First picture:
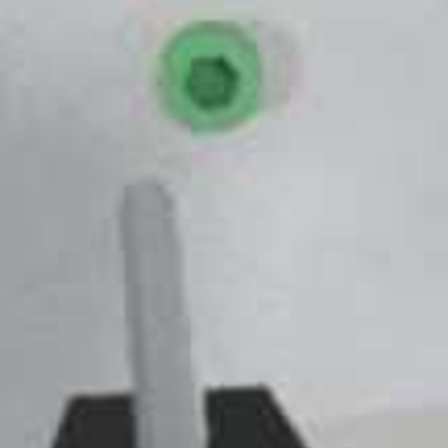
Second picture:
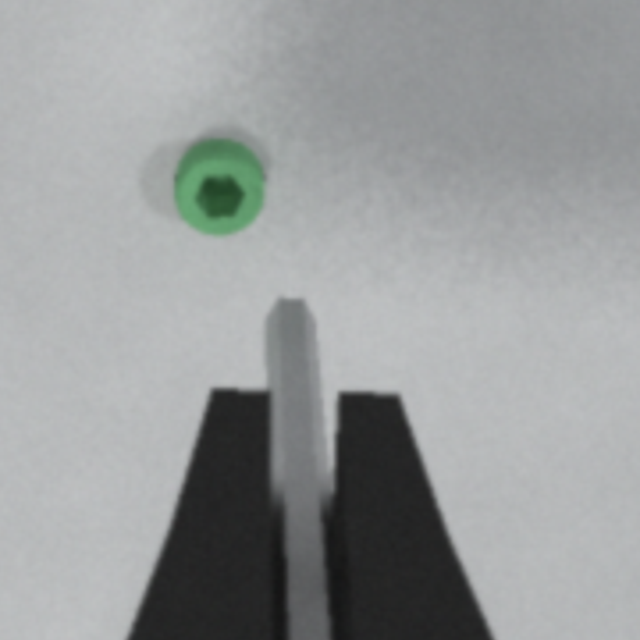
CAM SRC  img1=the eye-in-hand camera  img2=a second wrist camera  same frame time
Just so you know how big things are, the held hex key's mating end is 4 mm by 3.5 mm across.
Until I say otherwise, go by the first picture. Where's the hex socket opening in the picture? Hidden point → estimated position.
(211, 83)

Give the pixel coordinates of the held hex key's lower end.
(146, 200)

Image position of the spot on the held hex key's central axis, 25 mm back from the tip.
(164, 393)

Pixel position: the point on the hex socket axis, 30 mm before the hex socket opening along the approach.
(222, 196)

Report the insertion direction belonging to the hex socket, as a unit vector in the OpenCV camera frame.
[-0.07, -0.47, 0.88]

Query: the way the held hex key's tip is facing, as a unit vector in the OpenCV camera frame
[-0.10, -0.63, 0.77]

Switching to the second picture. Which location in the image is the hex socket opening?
(219, 196)

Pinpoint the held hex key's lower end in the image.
(290, 318)

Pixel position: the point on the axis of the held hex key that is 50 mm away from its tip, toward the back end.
(304, 585)

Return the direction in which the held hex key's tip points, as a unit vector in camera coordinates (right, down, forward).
[-0.03, -0.08, 1.00]

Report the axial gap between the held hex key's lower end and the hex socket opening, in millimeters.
25.8 mm

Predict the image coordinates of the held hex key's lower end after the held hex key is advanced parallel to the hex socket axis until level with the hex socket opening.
(278, 183)

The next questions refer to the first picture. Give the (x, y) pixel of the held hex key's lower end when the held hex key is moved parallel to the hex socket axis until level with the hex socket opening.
(146, 103)

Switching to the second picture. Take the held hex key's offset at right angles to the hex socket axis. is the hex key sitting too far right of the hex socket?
yes

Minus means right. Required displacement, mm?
5.4 mm

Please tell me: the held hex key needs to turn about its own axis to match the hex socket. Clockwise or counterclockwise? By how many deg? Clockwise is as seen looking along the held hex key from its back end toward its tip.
counterclockwise, 7 deg

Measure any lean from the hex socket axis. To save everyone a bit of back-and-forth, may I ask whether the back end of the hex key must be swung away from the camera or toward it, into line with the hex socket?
Away

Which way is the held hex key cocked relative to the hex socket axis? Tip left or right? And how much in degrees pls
right, 1 deg

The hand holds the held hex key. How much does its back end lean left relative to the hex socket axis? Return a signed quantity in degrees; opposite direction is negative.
1

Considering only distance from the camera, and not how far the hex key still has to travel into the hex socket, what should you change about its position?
Move it farther from the camera

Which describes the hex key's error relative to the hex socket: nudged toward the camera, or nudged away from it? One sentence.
It's nudged toward the camera.

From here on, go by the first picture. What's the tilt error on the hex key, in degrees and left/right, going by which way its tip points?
2° left

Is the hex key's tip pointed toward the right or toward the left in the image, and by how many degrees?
Toward the left, 2°
